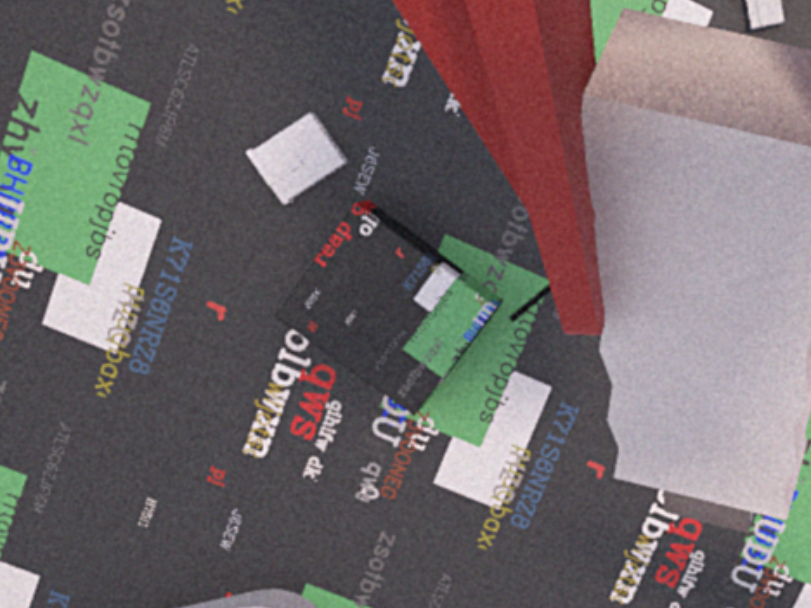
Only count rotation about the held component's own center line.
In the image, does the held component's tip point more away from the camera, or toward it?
Away
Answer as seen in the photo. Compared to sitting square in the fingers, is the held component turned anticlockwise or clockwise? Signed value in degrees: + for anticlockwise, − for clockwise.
-14
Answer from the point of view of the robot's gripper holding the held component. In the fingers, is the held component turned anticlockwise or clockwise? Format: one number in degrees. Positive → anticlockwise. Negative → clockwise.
-14
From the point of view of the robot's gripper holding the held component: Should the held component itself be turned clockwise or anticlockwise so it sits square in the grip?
Anticlockwise
